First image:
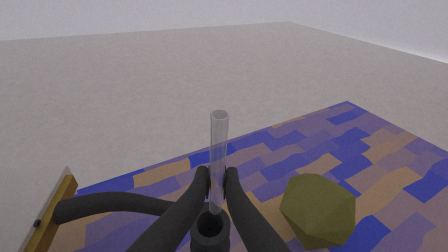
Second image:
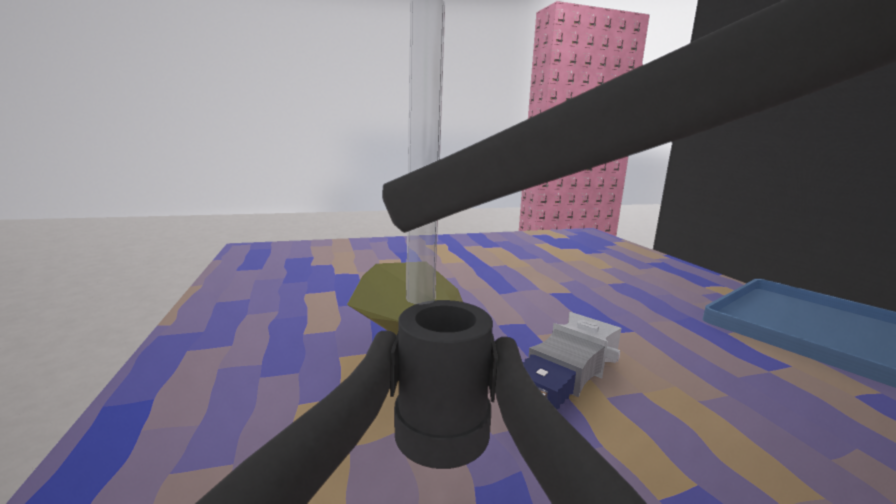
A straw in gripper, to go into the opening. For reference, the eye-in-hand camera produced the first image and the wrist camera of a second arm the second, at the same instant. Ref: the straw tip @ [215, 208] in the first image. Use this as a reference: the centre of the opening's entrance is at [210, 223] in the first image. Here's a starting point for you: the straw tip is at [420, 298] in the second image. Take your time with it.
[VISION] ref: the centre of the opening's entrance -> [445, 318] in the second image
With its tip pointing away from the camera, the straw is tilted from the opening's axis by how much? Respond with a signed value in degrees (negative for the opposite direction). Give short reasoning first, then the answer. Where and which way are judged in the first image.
If it were straight, the straw would be seen about 31° from end-on
It's seen about 30° from end-on
Its tail end leans 31 - 30 = 1° towards the camera, so its tip points away from the camera
Final answer: +1

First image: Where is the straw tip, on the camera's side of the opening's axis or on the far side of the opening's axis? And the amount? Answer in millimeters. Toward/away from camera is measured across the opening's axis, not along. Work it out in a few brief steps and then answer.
The first image: tip at [215, 208], opening at [210, 223]
The second image: tip at [420, 298], opening at [445, 318]
Let g be the gap along the axis, d the offset away from the first image's camera, and s the offset to the right in the first image
s ≈ 3.6 mm
In the first image it looks 9.7 mm out along the axis: 0.46 g + 0.89 d - 0.02 s = 9.7
In the second image it looks 5.9 mm out along the axis: 0.9 g + 0.07 d + 0.43 s = 5.9
Solving: g = 4.1 mm, d = 8.8 mm
Final answer: Far side, 8.8 mm

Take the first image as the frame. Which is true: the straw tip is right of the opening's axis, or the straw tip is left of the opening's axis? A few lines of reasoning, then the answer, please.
Tip at [215, 208], opening at [210, 223]
Gap along the axis ≈ 4.2 mm
Pushed straight in, it lands at [215, 211]
Its miss has a component of 5.0 px right
Scale that way ≈ 1.38 px/mm
Offset = 5.0 / 1.38 = 3.6 mm
Final answer: Right

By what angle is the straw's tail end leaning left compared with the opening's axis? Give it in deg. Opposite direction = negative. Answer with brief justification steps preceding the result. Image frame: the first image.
Tip at [215, 208]
50 mm back along its center line: [217, 161]
If it were straight, that would be at [216, 161]
The difference has a component of 1.3 px right
At about 1.72 px/mm, that's 1.3 / 1.72 = 0.8 mm
Its tail end leans asin(0.8 / 50) = 1° that way, so its tip points left
Final answer: -1

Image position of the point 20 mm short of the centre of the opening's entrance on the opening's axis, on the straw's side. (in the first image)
[210, 207]

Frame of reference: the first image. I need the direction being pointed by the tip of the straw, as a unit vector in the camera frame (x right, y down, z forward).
[-0.05, 0.79, 0.61]

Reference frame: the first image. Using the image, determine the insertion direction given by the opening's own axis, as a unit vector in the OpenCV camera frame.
[-0.04, 0.80, 0.60]

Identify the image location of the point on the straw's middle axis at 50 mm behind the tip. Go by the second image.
[424, 135]

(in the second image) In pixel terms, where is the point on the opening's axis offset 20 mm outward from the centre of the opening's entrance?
[447, 256]

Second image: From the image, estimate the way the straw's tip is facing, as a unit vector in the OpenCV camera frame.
[-0.04, 0.96, 0.27]

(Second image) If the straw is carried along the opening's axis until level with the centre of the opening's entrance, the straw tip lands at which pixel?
[420, 310]
